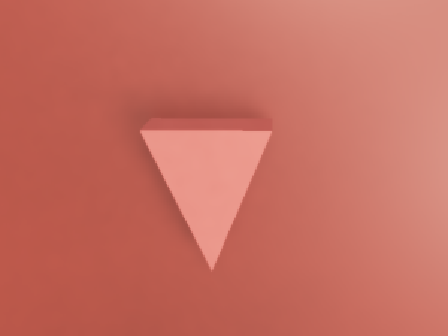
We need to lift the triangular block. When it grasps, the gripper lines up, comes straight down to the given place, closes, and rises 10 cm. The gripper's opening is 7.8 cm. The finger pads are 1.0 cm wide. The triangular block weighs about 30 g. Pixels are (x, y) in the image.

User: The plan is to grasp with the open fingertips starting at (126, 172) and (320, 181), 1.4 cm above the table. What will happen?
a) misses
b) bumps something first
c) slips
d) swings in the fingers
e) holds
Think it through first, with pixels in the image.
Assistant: Way in: clear.
The fingers overlap it by 0.9 cm from their tips.
Width at the pads: 3.5 cm
Once gripped, the pads press on it about 25° from head-on.
Weight: about 30 g
Center of mass: (210, 172), 0.1 cm horizontally from the middle of where it's gripped
The pads can hold that.
Answer: e
